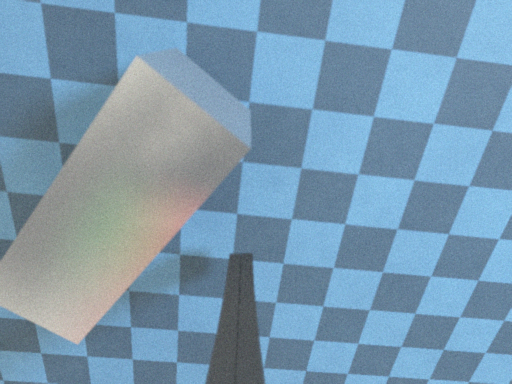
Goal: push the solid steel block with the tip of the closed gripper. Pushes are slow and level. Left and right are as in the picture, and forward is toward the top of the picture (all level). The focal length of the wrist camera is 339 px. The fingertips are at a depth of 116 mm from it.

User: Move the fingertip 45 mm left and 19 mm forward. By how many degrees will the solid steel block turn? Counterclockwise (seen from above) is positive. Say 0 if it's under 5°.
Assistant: -33

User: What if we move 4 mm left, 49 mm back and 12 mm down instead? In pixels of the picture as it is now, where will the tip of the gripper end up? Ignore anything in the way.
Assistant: (235, 338)

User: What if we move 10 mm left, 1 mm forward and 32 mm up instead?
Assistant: (200, 339)

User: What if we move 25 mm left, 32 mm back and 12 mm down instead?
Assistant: (183, 310)

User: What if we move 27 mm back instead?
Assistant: (244, 322)

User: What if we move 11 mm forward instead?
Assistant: (241, 237)

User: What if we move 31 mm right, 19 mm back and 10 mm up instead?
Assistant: (332, 327)

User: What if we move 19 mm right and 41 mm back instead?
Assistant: (291, 348)
